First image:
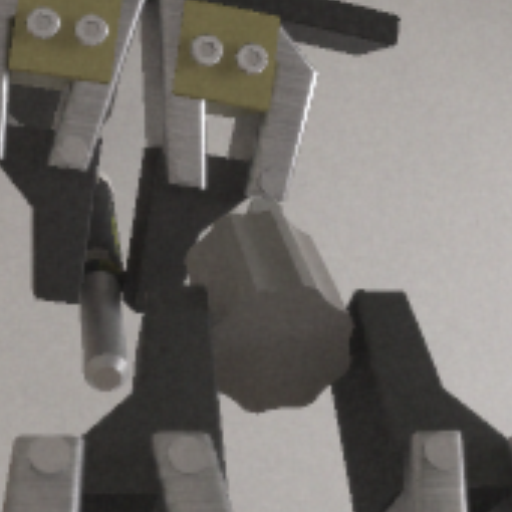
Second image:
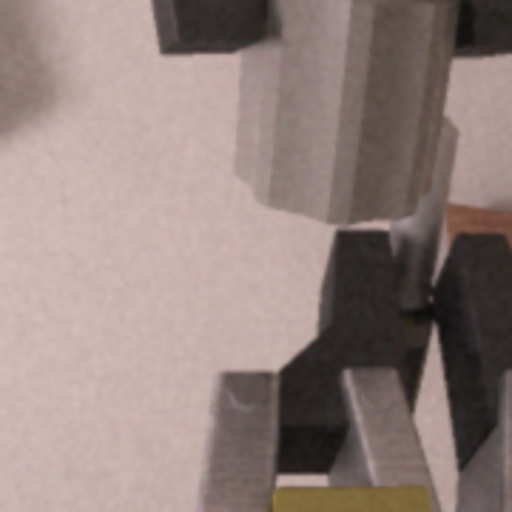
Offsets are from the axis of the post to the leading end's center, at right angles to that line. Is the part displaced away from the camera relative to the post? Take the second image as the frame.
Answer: No
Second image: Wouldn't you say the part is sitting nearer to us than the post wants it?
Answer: Yes
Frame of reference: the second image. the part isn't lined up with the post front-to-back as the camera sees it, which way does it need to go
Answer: back, away from the camera
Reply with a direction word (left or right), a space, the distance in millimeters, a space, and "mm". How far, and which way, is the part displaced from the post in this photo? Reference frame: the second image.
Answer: left 11 mm
